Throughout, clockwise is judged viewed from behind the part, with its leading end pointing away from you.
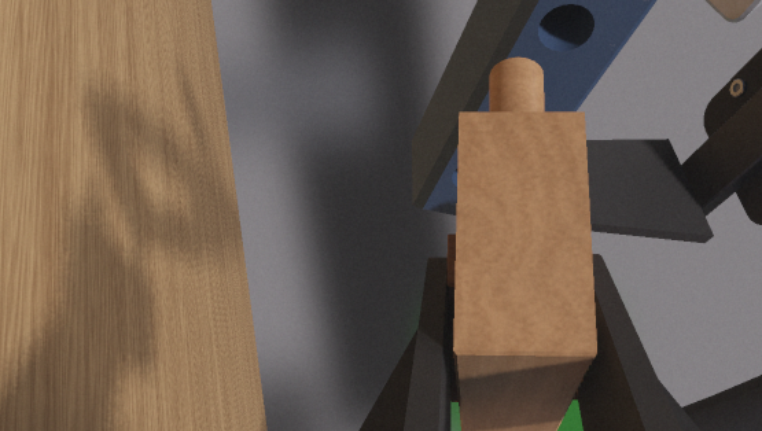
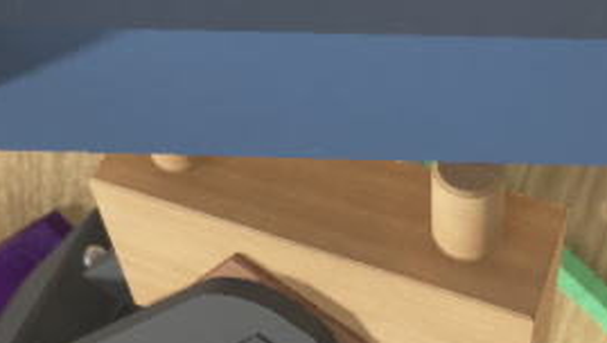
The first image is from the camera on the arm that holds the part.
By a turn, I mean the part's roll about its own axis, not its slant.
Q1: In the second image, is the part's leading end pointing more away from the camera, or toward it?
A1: toward

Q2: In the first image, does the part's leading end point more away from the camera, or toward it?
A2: away

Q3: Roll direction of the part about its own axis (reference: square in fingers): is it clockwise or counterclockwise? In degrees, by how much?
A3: 0°
